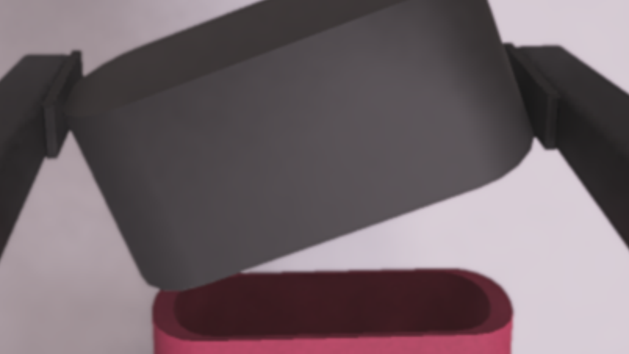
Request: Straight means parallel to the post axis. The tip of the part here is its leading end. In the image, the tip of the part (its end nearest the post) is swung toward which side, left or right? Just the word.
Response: right
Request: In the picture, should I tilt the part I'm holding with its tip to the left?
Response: Yes
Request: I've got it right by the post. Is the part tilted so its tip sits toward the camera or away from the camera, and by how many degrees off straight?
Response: Tip away from the camera, 3°
